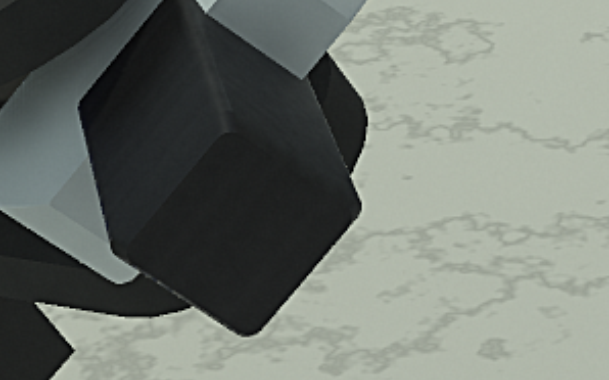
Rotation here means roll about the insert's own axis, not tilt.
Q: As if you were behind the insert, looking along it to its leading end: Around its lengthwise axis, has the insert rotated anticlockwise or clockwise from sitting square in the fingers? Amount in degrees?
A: 17° clockwise
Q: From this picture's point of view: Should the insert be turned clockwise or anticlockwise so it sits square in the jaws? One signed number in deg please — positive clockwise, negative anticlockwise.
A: +17
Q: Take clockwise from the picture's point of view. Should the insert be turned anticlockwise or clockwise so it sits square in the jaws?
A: clockwise
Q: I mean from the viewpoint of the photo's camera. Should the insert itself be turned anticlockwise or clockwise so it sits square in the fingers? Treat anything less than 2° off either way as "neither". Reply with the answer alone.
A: clockwise
